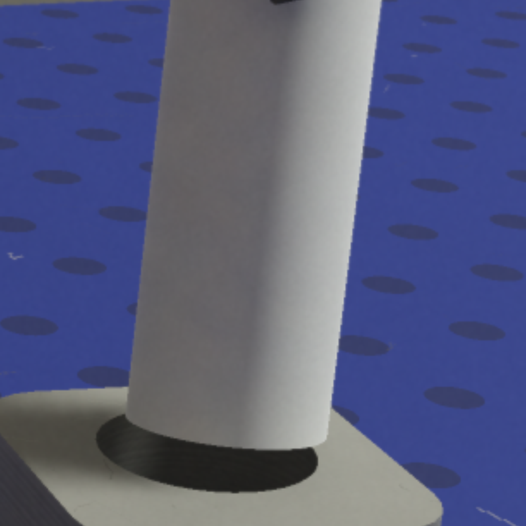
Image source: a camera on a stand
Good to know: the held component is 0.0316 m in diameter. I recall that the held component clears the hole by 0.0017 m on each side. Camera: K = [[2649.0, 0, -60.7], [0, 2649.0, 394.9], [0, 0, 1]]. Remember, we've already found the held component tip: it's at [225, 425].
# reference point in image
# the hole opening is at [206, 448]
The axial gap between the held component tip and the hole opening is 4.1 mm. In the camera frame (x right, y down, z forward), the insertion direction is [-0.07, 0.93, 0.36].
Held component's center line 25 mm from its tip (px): [243, 268]
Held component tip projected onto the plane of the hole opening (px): [222, 449]

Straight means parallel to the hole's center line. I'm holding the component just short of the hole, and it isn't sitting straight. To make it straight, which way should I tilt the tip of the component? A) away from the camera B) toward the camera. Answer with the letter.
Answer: A

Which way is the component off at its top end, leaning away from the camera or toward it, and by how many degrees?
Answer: Away from the camera, 9°
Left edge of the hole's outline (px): [96, 435]
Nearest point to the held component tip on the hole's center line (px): [209, 424]
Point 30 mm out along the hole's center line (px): [228, 267]
